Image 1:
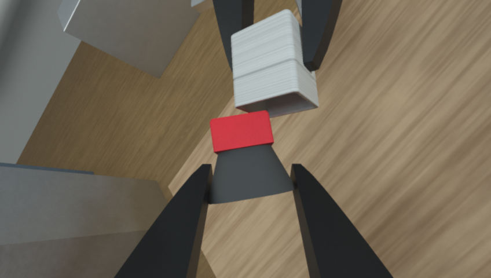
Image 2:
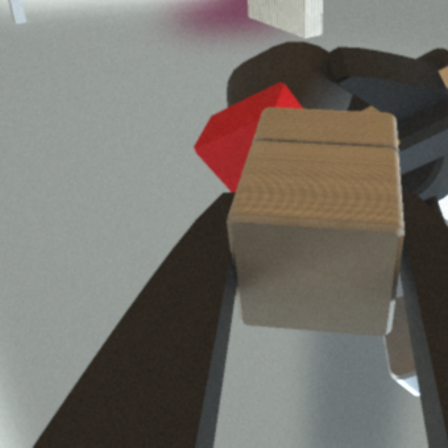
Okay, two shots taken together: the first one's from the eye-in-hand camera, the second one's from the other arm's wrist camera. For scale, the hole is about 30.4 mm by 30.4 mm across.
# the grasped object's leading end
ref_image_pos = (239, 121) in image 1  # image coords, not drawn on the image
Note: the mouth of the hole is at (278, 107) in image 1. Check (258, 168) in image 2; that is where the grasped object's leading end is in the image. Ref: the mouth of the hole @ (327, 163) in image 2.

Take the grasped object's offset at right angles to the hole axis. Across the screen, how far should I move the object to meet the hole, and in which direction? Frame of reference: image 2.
19.2 mm to the right
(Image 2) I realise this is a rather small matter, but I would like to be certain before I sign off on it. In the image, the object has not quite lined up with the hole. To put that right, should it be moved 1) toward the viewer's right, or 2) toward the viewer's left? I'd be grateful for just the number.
1
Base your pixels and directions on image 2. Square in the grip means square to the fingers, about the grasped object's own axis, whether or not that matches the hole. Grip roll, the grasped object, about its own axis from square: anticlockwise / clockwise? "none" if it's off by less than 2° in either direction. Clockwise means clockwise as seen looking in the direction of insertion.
none
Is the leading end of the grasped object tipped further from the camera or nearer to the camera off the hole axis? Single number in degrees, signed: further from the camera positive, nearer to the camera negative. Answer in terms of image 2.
4
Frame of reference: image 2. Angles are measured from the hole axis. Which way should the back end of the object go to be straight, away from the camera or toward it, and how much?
Away from the camera, 4 degrees.
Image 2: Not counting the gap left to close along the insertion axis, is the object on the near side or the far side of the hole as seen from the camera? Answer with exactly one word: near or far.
far
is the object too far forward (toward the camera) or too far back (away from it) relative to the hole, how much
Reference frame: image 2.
too far back, 10.9 mm
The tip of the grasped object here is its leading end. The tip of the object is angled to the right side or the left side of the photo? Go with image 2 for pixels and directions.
It is angled to the left side.
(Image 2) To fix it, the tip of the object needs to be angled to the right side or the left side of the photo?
It needs to be angled to the right side.
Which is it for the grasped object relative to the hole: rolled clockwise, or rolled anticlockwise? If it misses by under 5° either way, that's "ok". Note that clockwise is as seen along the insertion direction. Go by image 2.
Clockwise
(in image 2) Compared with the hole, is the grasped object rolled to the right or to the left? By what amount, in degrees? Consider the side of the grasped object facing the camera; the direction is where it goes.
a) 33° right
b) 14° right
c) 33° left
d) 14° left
c
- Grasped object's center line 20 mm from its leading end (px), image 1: (245, 156)
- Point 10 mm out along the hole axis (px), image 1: (280, 125)
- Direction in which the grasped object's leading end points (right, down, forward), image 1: [-0.16, -0.97, 0.17]
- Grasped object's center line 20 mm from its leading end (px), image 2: (274, 128)
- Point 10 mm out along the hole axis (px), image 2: (330, 142)
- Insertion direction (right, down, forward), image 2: [-0.09, 0.55, -0.83]
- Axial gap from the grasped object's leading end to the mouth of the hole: 0.50 cm
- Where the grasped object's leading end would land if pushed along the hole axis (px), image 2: (255, 178)
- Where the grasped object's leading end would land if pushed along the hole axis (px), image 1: (239, 112)
